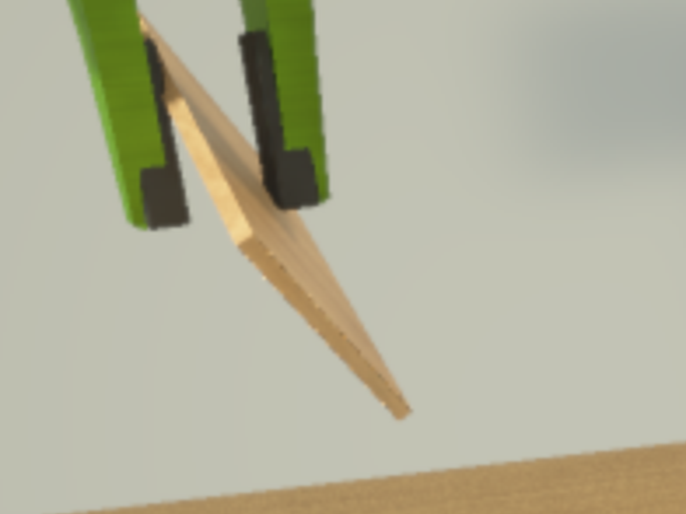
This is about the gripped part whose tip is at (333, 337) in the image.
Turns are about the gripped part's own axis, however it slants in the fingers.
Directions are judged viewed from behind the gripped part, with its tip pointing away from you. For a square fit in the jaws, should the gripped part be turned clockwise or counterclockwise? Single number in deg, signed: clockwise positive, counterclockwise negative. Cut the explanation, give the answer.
-31
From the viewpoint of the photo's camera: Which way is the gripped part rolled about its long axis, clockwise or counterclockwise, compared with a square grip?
counterclockwise
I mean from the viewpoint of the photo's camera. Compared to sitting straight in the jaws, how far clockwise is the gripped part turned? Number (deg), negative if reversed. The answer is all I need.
-31
